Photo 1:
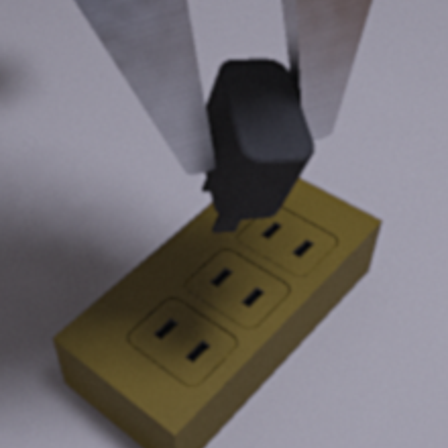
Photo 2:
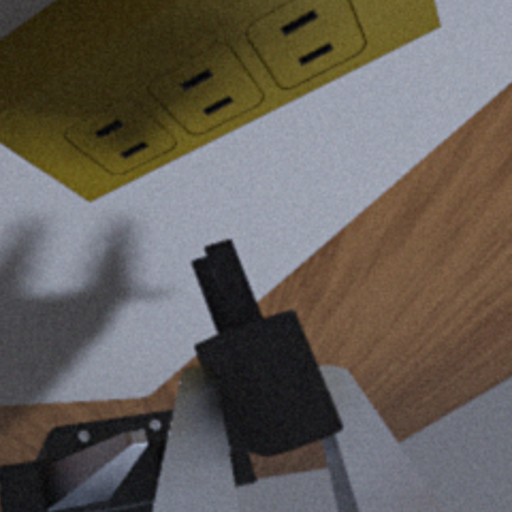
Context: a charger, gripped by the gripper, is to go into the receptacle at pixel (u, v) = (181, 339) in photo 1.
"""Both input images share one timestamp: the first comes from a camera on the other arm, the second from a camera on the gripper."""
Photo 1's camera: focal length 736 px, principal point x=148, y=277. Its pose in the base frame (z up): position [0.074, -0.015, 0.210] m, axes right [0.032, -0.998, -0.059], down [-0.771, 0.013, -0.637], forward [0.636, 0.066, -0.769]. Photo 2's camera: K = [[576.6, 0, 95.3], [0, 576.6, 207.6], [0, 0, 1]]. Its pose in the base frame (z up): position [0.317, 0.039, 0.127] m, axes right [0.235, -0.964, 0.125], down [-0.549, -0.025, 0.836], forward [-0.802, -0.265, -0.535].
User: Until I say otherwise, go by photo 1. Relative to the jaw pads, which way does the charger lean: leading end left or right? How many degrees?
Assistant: 18 deg left

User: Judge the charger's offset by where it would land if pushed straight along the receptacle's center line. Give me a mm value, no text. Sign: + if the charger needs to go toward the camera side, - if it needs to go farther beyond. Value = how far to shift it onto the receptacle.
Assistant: 12.8

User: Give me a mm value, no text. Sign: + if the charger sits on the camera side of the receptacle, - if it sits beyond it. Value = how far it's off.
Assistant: -12.8

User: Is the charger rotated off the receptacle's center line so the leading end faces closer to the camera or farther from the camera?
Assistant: farther

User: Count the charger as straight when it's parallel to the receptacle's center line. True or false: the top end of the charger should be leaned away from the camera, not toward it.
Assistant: True

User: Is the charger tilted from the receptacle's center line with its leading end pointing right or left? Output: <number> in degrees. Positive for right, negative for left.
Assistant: -14

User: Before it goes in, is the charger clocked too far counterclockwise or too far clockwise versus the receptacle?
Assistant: clockwise

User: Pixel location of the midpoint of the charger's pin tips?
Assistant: x=217, y=210

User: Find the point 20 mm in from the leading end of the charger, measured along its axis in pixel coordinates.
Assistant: x=238, y=166

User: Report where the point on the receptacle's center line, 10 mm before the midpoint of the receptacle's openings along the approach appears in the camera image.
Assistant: x=181, y=320

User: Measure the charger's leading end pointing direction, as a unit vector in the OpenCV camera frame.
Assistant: [-0.17, 0.46, 0.87]

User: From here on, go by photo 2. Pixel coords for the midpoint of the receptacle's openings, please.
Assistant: x=122, y=139

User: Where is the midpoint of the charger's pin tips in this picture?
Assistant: x=209, y=249

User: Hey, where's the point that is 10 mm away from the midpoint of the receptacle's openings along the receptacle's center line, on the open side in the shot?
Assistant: x=127, y=168

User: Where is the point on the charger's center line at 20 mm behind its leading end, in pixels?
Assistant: x=242, y=335

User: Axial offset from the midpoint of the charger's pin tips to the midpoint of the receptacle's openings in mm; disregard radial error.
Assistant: 42.1 mm

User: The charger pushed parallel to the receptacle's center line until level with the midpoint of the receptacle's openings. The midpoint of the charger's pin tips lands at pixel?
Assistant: x=173, y=111

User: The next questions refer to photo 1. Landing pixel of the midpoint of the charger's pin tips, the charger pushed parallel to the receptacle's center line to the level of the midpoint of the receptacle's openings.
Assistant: x=215, y=305

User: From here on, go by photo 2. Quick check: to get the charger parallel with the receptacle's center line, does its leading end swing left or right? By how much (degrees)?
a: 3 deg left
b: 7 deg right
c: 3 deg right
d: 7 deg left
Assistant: b

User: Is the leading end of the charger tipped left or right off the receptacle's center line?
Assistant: left
